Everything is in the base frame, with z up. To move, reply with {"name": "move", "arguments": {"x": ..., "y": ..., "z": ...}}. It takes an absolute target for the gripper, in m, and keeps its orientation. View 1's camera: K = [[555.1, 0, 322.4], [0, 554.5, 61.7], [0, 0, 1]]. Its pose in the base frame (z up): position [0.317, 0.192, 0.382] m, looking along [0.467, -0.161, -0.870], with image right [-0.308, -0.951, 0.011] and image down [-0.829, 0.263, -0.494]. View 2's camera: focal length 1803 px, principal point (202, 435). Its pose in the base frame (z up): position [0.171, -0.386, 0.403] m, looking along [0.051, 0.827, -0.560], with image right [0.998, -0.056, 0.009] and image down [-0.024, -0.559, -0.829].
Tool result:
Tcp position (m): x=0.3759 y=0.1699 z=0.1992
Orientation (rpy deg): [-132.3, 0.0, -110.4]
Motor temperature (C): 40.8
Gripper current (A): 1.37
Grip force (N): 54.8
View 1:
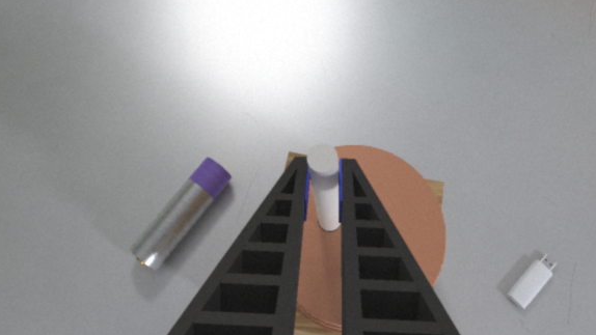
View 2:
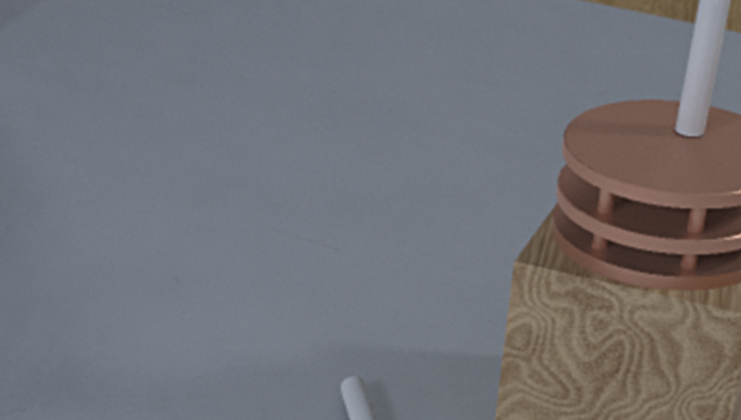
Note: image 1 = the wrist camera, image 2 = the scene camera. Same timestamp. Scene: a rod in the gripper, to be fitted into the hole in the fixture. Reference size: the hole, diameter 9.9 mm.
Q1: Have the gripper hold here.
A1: {"name": "move", "arguments": {"x": 0.3759, "y": 0.1699, "z": 0.1992}}
